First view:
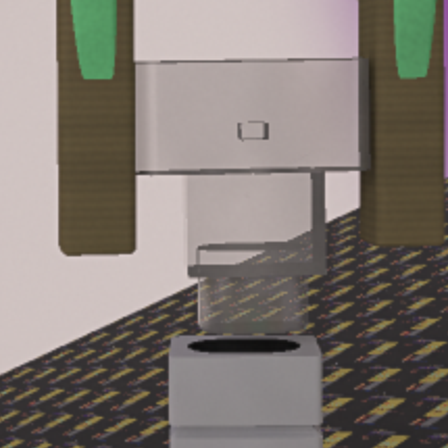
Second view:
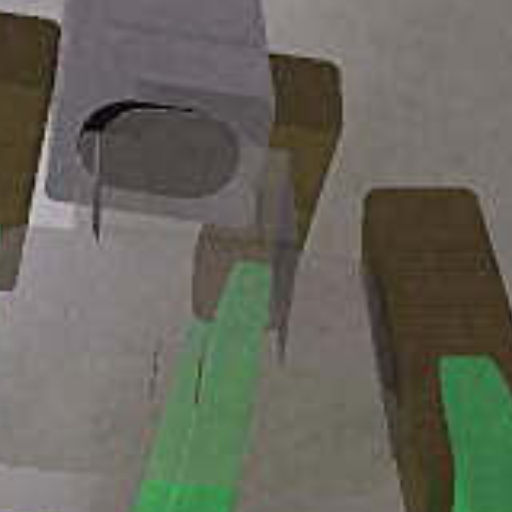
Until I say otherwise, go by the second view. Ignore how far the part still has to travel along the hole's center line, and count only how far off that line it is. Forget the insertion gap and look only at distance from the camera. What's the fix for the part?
Move it away from the camera.

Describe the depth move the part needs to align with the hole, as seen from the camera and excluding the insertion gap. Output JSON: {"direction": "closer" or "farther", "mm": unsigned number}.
{"direction": "farther", "mm": 1.0}

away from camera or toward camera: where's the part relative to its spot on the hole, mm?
toward camera, 1.0 mm

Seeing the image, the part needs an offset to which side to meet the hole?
The left

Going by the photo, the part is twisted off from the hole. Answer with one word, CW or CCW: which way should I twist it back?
CW

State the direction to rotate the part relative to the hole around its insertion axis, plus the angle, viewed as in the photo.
clockwise, 4°

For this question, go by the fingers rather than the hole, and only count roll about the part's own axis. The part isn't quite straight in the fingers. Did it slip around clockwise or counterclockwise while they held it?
It slipped around clockwise, 5 degrees.

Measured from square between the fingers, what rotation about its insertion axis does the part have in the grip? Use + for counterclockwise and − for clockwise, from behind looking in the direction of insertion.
-5°

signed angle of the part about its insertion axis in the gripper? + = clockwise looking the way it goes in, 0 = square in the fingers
+5°
